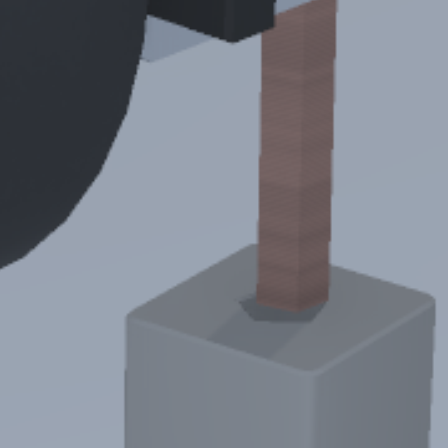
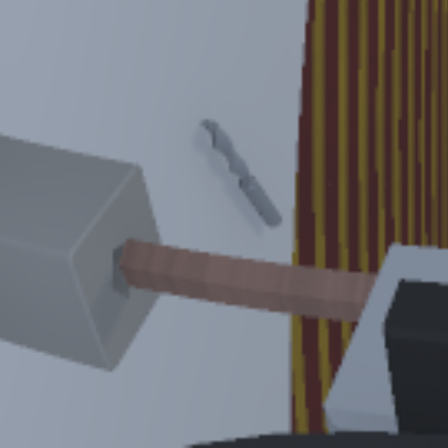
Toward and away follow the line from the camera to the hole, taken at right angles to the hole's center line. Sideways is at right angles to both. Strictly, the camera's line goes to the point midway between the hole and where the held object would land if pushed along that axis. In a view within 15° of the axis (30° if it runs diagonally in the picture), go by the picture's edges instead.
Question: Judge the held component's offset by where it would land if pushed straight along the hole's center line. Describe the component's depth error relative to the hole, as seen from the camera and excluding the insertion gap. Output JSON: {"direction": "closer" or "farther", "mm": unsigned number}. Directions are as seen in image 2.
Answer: {"direction": "farther", "mm": 1}
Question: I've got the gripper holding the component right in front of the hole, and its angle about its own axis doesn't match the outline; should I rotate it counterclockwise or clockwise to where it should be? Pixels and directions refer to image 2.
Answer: Rotate it 28° counterclockwise.
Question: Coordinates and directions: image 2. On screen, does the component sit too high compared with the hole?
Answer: Yes
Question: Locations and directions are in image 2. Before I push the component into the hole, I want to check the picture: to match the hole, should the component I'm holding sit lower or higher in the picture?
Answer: lower
